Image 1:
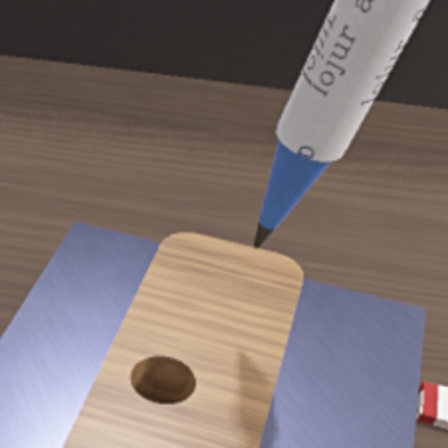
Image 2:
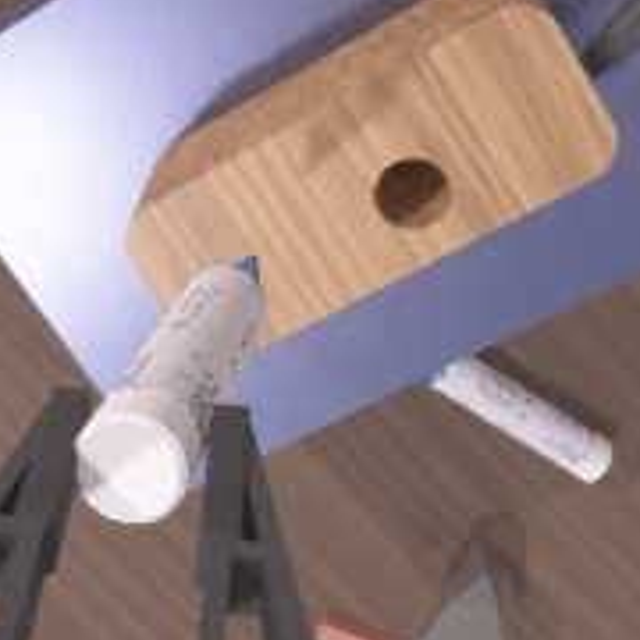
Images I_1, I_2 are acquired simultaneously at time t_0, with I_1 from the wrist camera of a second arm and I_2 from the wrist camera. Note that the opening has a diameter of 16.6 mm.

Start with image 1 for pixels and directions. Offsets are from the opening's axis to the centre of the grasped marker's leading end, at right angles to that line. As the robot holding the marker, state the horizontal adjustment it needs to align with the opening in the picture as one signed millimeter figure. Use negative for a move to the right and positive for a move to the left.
+14.7 mm
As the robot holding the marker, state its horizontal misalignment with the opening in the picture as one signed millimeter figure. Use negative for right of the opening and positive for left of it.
-14.7 mm
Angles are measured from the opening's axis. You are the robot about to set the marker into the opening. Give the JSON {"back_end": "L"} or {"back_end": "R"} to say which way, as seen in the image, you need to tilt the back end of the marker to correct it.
{"back_end": "L"}
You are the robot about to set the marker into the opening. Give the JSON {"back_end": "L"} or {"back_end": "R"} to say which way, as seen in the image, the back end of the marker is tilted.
{"back_end": "R"}
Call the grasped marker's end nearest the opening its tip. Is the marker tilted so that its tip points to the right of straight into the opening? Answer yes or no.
no
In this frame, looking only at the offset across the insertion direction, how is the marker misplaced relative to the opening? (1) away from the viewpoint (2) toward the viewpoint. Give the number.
1
